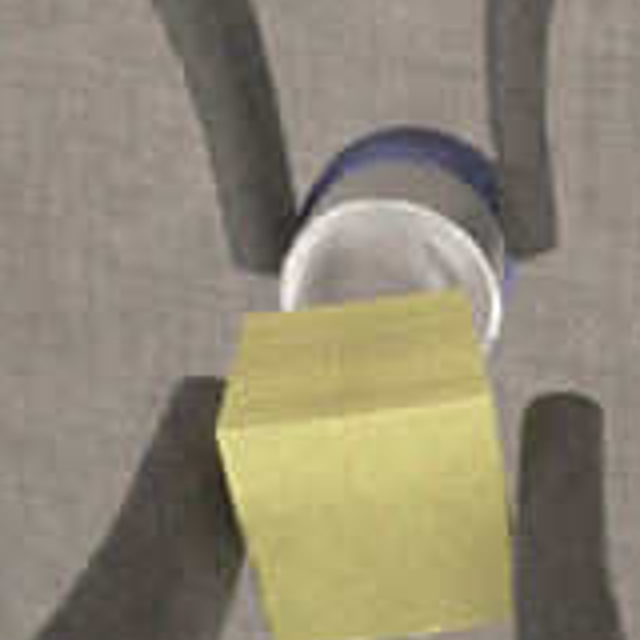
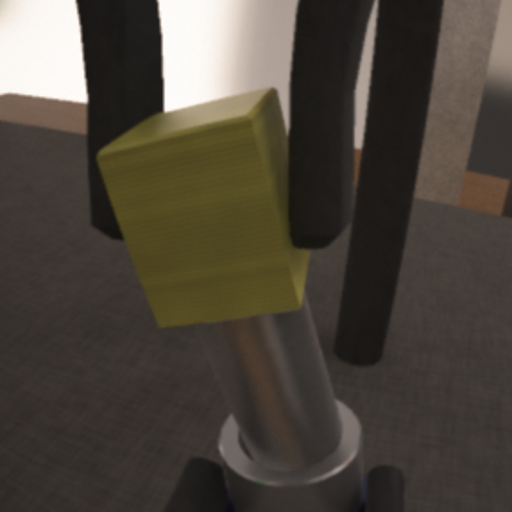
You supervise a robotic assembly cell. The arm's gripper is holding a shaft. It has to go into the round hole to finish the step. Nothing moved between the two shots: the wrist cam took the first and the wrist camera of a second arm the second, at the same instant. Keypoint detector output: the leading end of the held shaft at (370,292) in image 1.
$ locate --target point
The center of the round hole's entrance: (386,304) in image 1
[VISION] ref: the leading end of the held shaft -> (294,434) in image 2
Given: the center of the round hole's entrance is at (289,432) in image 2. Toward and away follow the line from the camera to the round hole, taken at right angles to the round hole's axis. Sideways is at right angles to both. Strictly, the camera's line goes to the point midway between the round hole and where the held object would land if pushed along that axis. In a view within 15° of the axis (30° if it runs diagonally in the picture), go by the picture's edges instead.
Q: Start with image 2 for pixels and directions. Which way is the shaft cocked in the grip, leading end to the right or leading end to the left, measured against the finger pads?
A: Right
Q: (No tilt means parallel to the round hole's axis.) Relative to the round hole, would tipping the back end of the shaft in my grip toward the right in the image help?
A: Yes
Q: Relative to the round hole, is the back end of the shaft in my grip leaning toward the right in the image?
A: No
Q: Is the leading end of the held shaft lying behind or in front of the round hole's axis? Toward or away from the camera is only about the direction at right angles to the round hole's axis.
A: In front
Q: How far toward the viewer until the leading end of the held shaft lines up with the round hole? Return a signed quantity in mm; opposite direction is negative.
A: -2.4
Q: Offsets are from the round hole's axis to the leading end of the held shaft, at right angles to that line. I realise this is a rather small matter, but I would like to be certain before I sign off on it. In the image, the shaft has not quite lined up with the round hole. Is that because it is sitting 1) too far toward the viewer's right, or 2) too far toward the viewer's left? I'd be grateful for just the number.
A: 1
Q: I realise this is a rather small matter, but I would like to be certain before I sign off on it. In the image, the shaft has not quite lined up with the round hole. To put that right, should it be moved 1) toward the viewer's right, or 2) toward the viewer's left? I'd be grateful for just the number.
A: 2
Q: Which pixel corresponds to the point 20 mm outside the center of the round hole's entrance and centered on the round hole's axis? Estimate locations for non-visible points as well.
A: (278,325)
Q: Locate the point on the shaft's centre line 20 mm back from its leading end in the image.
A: (257,330)
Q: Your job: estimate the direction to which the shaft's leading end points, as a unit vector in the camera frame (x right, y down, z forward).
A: [0.17, 0.89, 0.42]
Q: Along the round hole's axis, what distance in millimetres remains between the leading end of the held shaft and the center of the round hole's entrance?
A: 1.5 mm
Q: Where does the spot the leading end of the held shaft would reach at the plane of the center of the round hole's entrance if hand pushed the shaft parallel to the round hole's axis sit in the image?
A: (295,441)
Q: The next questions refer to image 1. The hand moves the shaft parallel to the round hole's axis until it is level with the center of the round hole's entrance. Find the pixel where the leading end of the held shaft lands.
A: (372,286)
